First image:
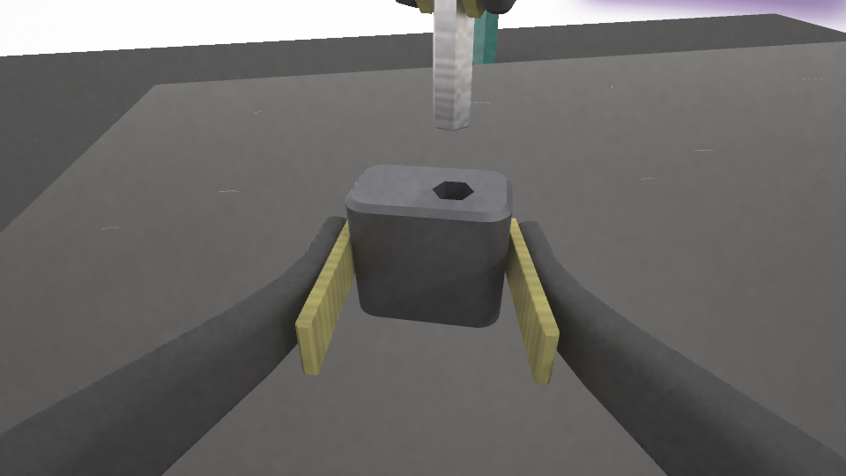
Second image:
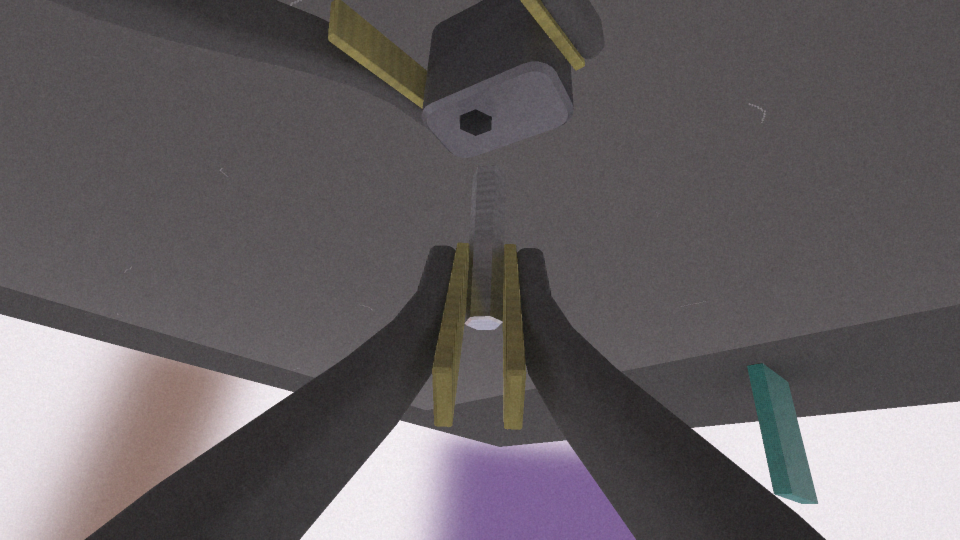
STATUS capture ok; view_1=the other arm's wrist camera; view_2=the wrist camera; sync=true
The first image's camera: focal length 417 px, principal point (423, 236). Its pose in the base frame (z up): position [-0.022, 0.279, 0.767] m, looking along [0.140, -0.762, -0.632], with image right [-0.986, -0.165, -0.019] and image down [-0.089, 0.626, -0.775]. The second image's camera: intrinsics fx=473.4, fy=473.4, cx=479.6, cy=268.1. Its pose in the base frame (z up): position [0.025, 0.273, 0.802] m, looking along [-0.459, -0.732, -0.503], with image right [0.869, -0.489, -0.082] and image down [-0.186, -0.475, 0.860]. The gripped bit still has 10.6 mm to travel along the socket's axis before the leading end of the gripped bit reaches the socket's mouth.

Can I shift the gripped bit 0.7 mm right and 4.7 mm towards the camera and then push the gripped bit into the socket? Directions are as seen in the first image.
No. Turn the gripped bit 17.4 degrees counterclockwise, as seen from its back end. Then make that move, and guide it straight in.
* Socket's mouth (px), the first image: (453, 190)
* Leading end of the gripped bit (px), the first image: (451, 125)
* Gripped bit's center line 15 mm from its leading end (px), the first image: (453, 32)
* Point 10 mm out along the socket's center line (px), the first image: (454, 138)
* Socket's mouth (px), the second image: (475, 123)
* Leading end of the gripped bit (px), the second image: (489, 173)
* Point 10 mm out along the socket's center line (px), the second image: (473, 160)
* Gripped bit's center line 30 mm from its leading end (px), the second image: (484, 307)
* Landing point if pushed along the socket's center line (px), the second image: (490, 134)
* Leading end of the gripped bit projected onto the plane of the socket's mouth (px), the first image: (449, 178)

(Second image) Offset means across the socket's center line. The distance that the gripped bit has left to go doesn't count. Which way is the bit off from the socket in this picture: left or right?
right

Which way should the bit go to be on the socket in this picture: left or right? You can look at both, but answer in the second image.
left
